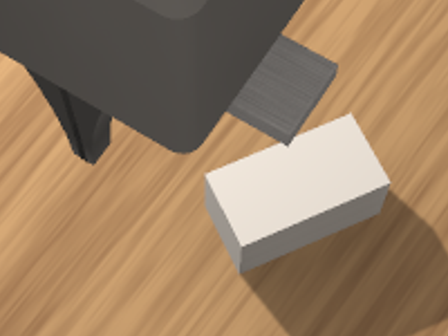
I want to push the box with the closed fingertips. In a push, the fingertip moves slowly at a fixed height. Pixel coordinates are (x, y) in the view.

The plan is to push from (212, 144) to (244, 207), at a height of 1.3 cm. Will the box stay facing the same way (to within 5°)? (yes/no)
no
